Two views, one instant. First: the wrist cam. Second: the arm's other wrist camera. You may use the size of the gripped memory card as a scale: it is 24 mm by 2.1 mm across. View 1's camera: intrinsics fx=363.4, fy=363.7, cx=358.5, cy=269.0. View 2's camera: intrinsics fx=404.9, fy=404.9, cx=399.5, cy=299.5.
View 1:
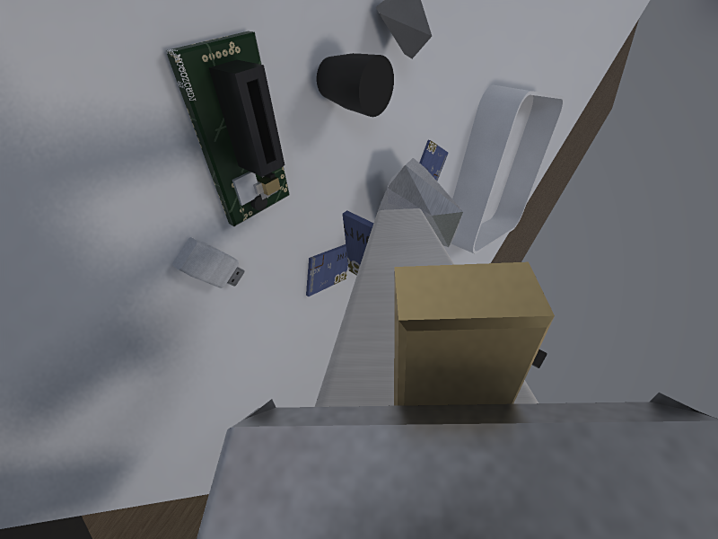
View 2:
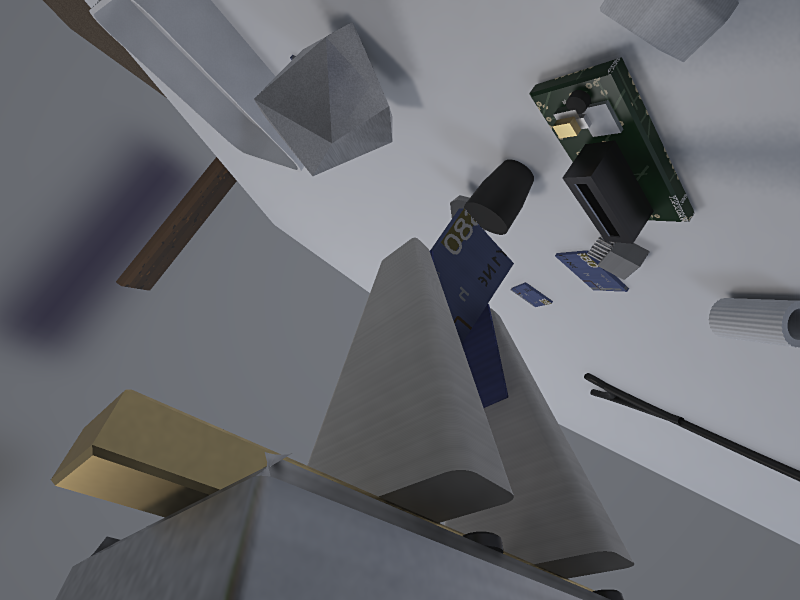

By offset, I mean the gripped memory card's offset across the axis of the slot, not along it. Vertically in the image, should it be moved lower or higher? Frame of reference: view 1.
Higher

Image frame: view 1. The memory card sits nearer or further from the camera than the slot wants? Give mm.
Further, 20 mm.

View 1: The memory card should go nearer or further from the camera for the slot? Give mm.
Nearer, 20 mm.
